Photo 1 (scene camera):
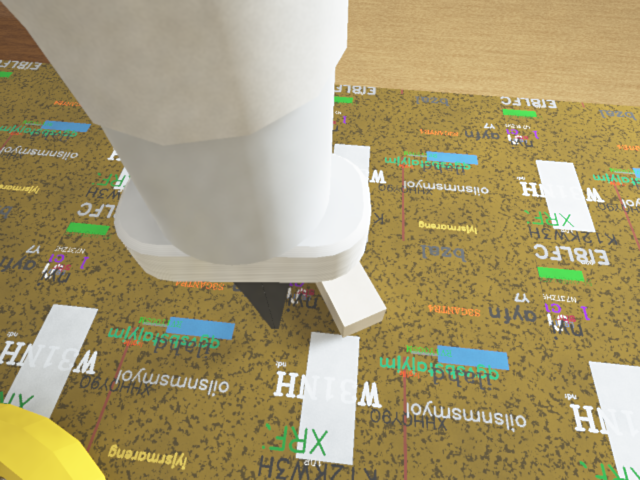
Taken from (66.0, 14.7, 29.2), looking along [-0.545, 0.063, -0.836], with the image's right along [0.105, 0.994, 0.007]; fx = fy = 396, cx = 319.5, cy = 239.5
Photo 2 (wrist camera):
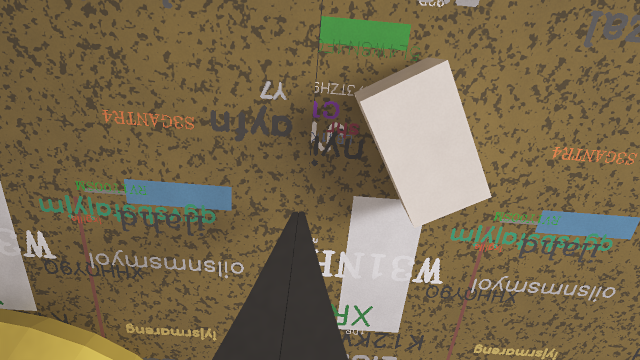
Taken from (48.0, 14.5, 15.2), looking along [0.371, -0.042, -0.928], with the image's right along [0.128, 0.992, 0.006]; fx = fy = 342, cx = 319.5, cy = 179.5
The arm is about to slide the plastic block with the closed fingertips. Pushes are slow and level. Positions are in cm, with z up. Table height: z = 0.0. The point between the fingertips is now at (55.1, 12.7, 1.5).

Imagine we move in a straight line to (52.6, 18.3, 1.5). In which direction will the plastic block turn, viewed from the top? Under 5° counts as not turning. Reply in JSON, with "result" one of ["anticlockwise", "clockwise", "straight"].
{"result": "straight"}
